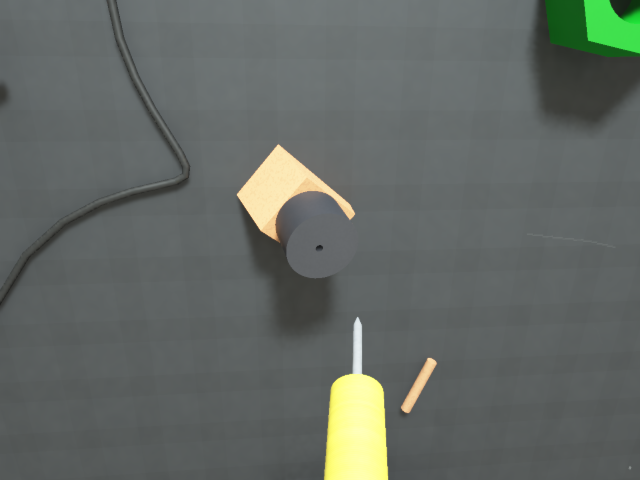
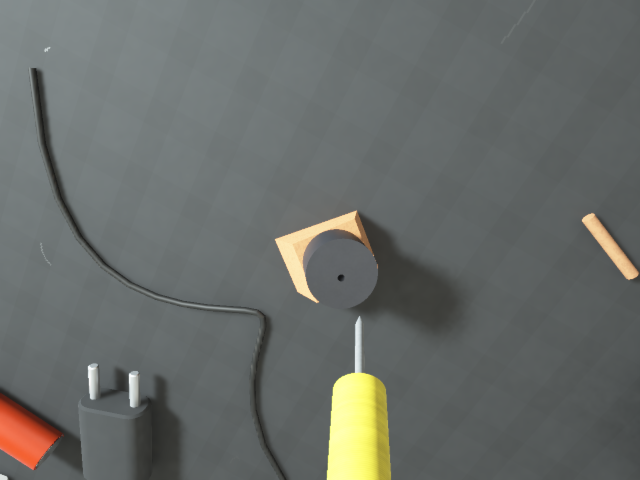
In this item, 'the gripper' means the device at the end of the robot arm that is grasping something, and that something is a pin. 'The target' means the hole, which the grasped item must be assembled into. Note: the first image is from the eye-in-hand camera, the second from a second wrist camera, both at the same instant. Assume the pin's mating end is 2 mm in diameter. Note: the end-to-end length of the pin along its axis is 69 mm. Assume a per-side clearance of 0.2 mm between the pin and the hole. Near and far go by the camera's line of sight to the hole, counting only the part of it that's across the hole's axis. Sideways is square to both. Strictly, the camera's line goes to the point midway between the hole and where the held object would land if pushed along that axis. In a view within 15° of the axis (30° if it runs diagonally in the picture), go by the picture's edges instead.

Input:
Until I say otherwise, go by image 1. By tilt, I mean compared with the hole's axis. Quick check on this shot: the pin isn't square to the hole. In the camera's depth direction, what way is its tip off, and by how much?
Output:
Away from the camera, 10°
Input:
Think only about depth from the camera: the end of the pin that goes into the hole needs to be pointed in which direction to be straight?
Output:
Toward the camera
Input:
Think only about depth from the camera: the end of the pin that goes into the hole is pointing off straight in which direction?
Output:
Away from the camera
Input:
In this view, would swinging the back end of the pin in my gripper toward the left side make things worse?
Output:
Yes
